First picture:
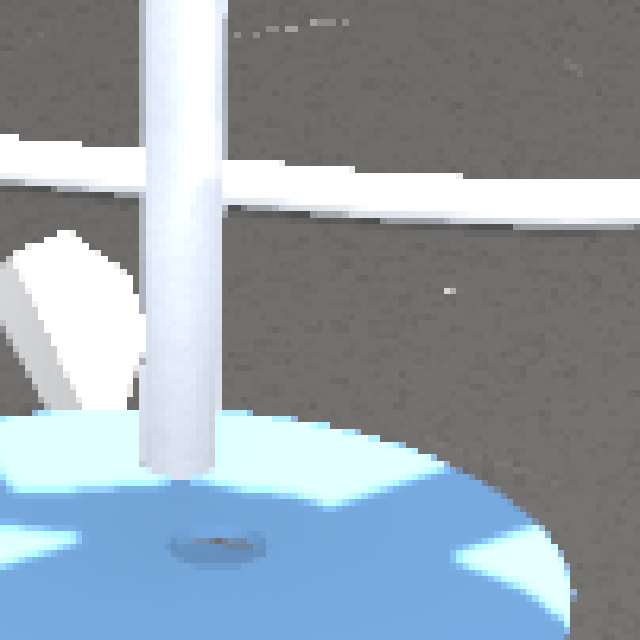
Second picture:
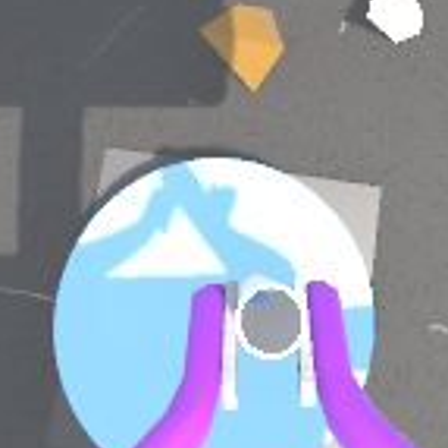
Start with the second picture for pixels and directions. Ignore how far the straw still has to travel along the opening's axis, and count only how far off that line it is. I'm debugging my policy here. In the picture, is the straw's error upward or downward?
Upward
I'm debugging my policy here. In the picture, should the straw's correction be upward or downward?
Downward
